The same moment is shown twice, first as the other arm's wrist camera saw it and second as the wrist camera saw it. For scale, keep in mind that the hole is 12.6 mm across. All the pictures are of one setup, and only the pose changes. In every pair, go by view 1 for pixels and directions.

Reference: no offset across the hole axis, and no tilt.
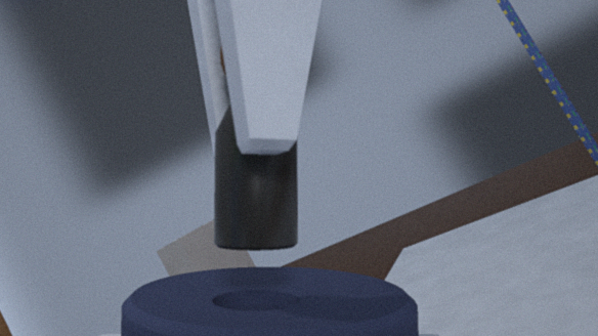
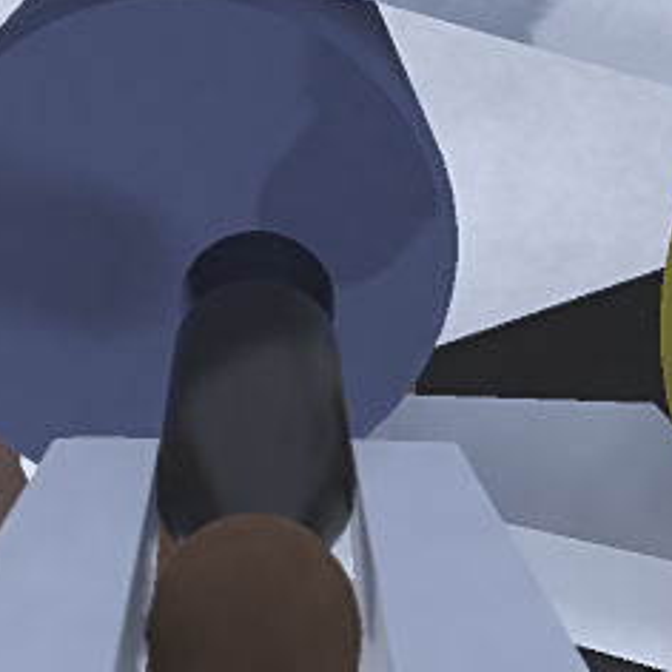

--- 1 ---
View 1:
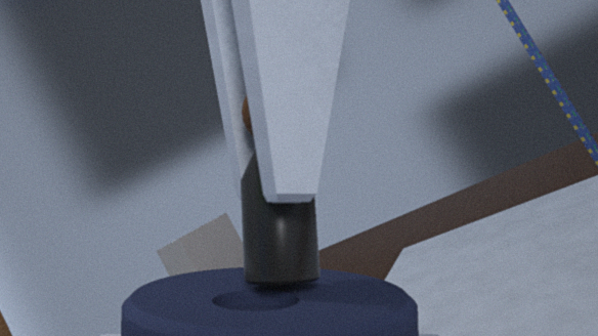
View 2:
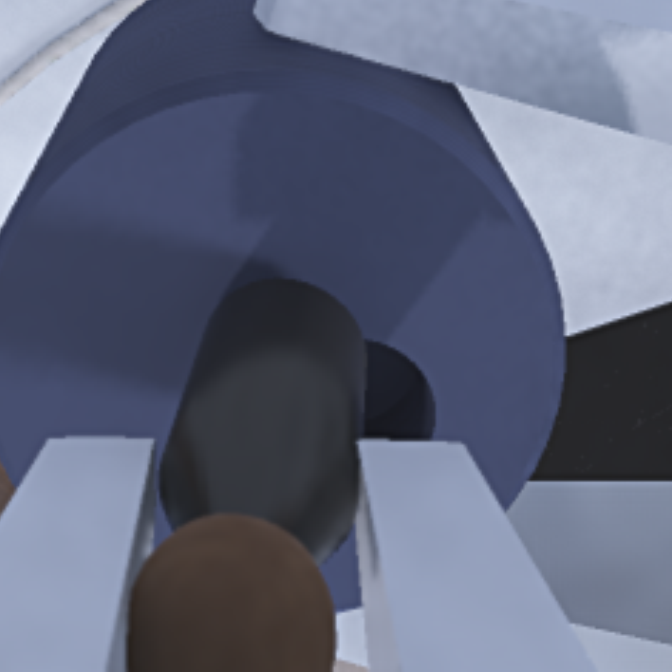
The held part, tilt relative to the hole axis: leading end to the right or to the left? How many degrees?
right, 2.7°
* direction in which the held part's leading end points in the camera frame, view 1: [0.05, 0.98, -0.19]

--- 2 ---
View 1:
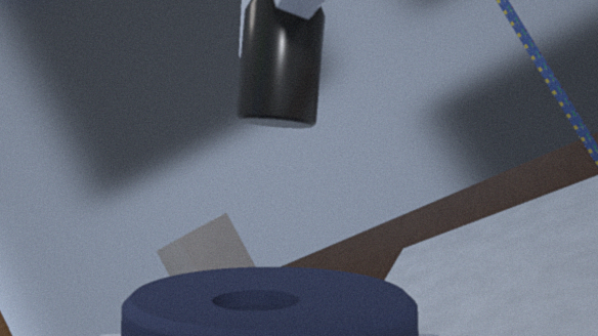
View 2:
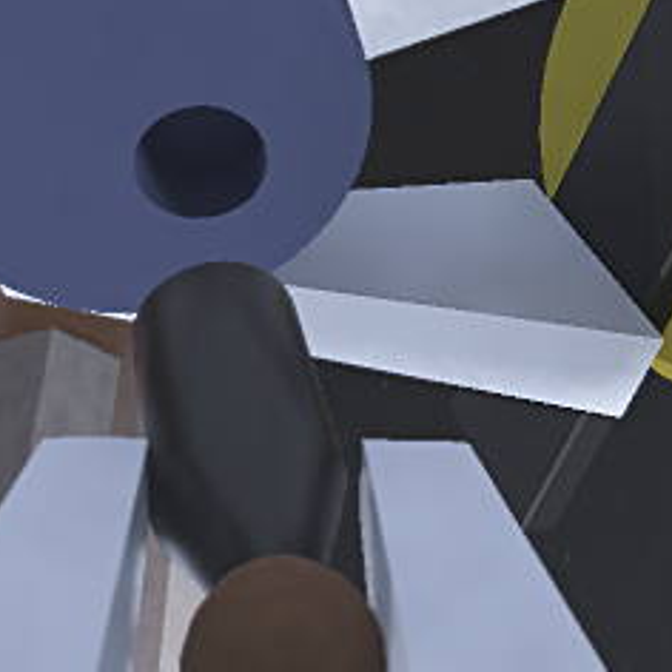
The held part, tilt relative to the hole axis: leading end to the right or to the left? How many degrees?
left, 4.9°
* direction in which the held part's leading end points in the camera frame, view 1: [-0.09, 1.00, -0.02]

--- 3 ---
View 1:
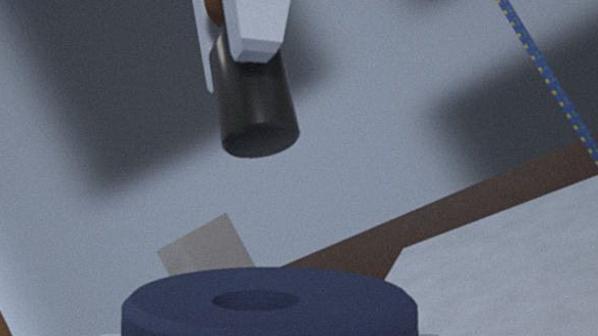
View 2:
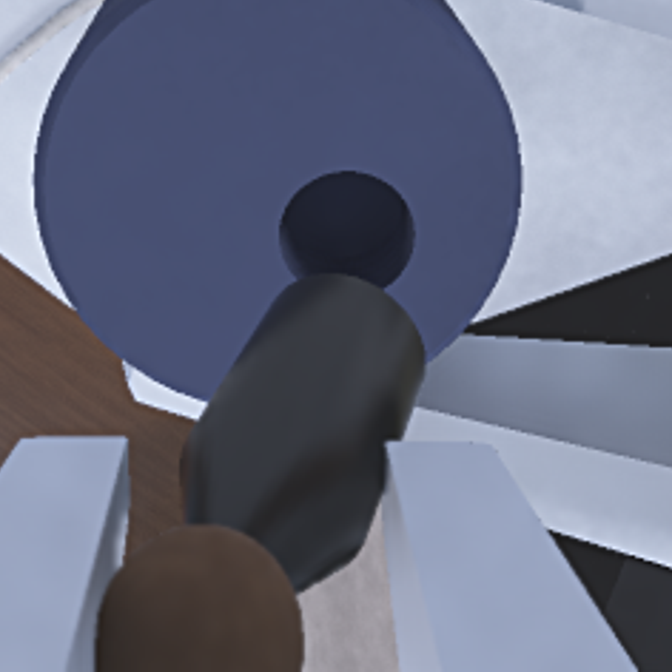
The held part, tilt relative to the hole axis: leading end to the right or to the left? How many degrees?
right, 9.6°
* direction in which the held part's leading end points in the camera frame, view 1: [0.17, 0.91, -0.37]

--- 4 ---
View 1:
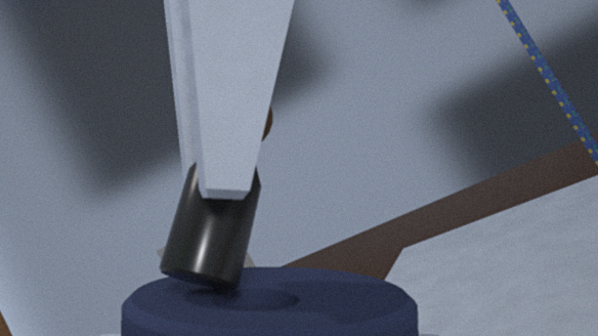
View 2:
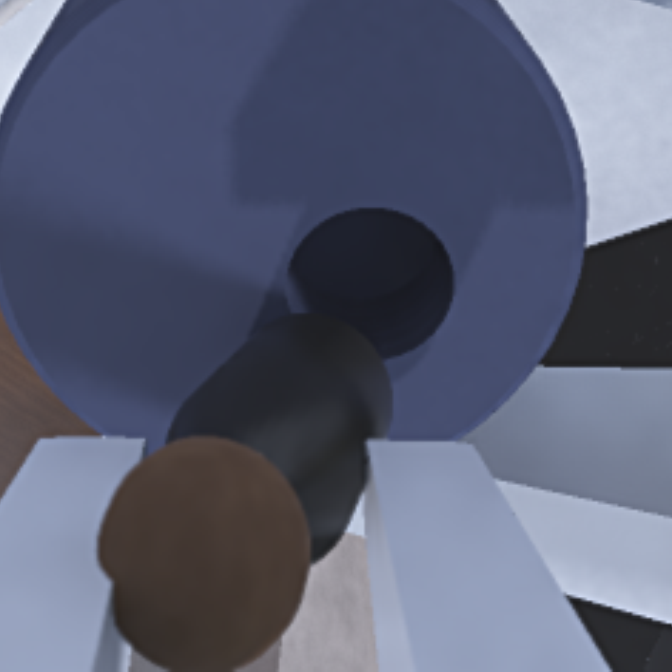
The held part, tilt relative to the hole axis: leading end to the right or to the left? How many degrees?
left, 13.5°
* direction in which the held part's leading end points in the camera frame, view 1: [-0.20, 0.90, -0.39]
